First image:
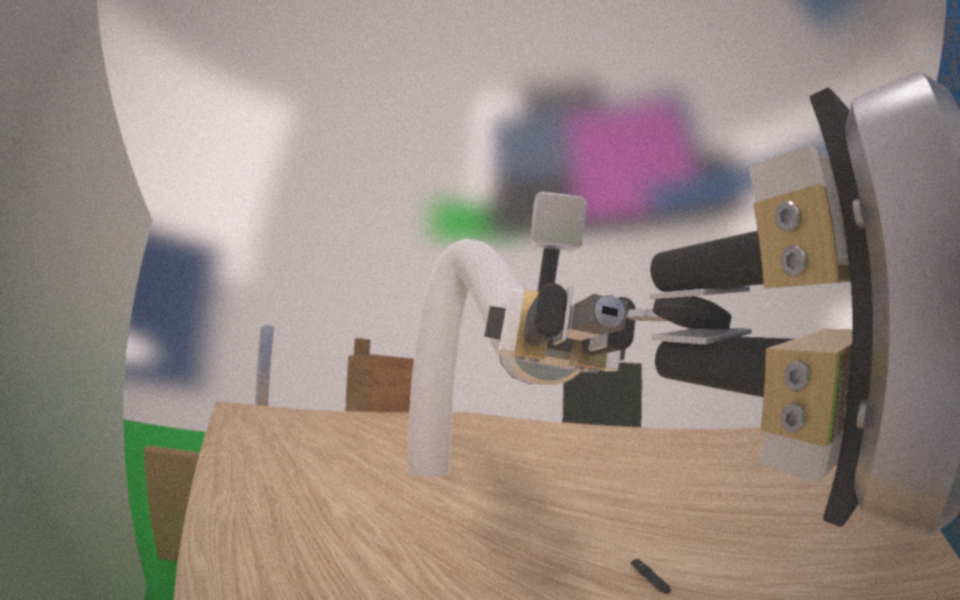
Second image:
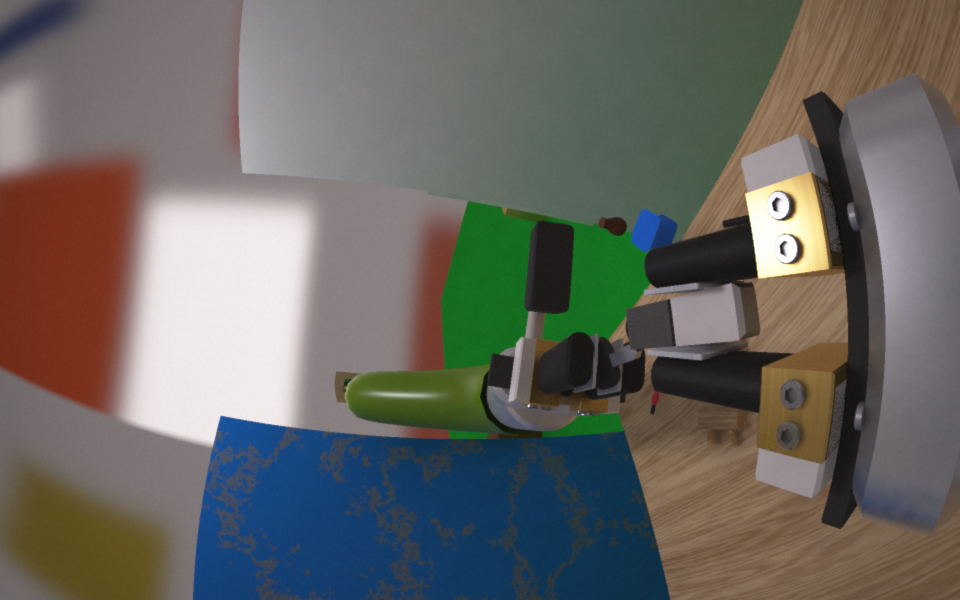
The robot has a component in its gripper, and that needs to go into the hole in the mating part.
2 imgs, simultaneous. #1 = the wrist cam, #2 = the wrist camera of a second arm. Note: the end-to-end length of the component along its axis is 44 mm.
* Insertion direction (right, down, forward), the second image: [0.24, -0.16, -0.96]
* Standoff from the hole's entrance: 1.3 mm
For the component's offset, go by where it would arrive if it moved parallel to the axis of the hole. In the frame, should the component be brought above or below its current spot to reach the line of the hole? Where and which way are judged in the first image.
Above
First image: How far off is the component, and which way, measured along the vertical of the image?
3.6 mm toward the bottom
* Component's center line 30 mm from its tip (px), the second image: [604, 362]
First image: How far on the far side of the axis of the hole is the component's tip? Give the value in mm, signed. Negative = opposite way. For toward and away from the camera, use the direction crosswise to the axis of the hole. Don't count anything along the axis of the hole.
6.4
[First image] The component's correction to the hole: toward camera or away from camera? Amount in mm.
Toward camera, 6.4 mm.
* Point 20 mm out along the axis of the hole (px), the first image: [636, 300]
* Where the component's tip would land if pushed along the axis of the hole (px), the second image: [641, 348]
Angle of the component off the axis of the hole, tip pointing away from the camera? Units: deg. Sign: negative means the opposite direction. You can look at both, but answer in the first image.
-6.2
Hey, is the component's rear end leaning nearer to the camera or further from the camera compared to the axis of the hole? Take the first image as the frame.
Further
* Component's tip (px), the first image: [628, 314]
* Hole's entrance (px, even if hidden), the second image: [638, 328]
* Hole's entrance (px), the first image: [609, 311]
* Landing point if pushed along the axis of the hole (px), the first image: [627, 315]
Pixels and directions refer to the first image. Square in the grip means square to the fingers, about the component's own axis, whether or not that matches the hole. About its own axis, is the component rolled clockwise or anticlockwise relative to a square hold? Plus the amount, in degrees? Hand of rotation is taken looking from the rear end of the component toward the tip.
Clockwise, 23.8°
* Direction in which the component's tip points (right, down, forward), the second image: [0.11, -0.33, -0.94]
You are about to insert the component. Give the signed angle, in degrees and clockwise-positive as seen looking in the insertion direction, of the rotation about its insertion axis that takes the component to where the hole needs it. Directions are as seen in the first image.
-7.7°
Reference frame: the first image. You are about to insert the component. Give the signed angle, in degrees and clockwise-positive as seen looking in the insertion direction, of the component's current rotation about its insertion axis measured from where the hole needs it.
+7.7°
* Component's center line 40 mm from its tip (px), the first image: [710, 313]
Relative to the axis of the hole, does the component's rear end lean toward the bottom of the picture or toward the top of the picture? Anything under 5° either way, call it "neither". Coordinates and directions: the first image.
Down
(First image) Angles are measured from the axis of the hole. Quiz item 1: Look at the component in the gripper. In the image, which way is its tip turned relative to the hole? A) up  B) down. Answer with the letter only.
A
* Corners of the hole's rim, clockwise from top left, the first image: [602, 305], [618, 308], [617, 317], [601, 313]
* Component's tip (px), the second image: [638, 348]
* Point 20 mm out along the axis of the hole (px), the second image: [607, 332]
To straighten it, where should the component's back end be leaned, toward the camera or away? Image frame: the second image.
It should be leaned toward the camera.
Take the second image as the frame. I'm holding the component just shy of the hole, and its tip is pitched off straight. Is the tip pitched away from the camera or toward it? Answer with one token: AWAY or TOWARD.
TOWARD
